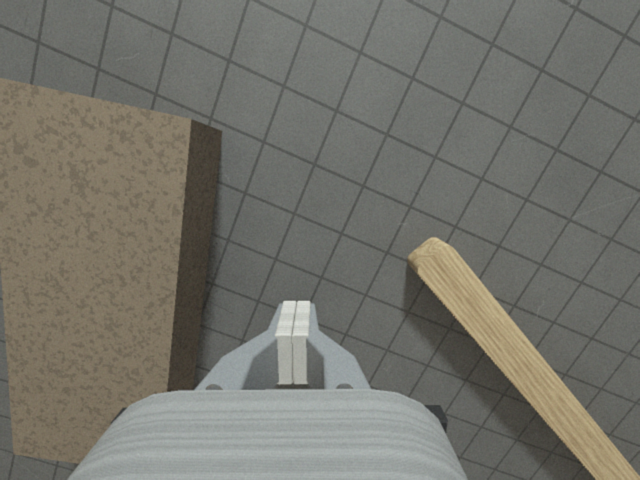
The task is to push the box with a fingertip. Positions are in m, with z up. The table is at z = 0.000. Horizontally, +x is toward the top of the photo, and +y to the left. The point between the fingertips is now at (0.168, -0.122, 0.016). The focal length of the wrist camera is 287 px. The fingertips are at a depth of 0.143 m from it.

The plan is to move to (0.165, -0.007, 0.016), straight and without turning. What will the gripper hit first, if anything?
The box
